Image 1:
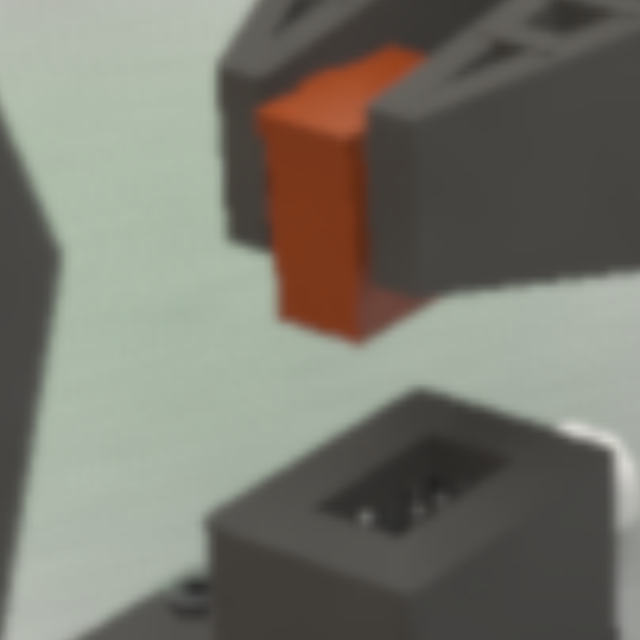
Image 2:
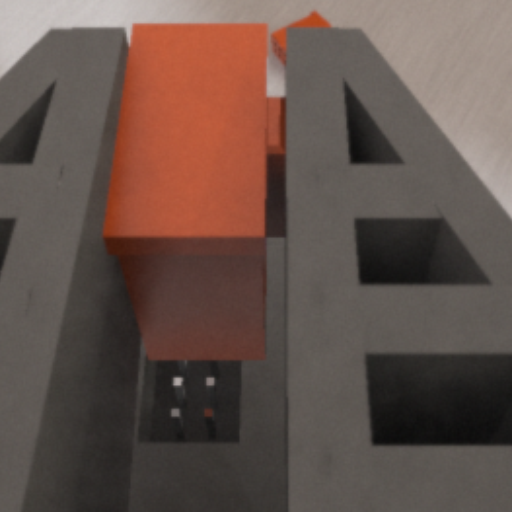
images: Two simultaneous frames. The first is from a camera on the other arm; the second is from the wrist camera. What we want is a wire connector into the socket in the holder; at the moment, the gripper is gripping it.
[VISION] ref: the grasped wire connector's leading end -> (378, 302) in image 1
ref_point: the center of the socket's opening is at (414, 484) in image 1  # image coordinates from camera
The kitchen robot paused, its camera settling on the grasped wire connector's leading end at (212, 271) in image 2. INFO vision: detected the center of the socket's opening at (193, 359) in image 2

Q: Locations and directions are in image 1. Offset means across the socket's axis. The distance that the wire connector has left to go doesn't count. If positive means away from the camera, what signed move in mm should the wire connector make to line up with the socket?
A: -1.6 mm
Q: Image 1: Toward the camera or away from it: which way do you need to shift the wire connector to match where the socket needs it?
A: Toward
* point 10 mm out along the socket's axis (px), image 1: (410, 377)
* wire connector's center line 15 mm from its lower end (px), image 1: (370, 134)
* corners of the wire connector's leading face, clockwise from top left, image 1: (276, 323), (395, 257), (477, 281), (360, 349)
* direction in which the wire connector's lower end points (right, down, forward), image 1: [-0.05, 0.91, 0.40]
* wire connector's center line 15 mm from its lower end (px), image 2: (197, 157)
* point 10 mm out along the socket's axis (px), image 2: (183, 310)
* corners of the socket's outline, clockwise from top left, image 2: (152, 285), (244, 285), (239, 442), (136, 442)
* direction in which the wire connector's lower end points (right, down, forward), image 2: [0.00, 0.60, 0.80]
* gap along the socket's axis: 16.3 mm
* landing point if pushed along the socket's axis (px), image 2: (223, 357)
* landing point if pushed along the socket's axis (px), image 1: (386, 476)
